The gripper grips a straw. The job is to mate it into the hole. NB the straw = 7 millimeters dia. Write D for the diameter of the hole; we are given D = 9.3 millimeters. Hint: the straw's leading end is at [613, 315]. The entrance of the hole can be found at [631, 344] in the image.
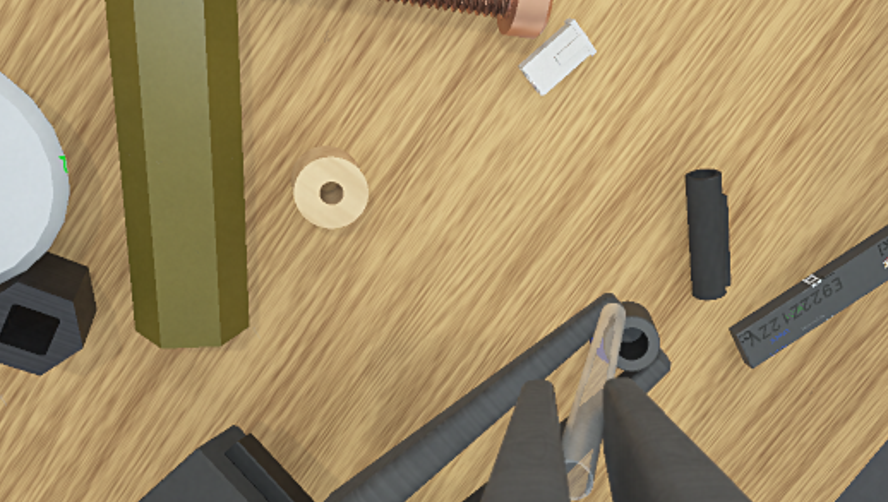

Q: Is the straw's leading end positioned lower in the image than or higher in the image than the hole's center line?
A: Higher
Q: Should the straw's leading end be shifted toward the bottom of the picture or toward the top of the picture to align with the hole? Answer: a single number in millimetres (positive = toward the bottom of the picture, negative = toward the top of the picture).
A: 8.1
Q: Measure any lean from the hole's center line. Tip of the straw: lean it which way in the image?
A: Left
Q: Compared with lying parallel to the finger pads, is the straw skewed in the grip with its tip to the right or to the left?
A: Right
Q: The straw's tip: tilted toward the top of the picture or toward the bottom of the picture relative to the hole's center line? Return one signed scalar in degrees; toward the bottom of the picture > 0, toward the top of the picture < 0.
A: -6.2
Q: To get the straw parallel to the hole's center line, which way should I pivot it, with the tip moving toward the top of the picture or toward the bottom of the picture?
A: Down
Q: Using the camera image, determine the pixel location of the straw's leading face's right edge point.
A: [626, 315]
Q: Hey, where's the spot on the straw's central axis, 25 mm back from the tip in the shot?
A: [607, 339]
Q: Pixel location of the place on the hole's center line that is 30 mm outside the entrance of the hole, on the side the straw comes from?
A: [636, 365]
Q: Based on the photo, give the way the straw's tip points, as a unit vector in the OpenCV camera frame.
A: [0.15, -0.26, 0.95]
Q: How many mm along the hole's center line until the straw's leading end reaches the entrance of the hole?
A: Can't tell exactly from nearly end-on: roughly 0 to 13 mm. A side view would help.
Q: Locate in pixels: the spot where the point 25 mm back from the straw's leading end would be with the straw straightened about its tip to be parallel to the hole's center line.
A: [615, 329]
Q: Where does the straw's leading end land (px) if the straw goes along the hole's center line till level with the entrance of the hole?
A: [613, 314]
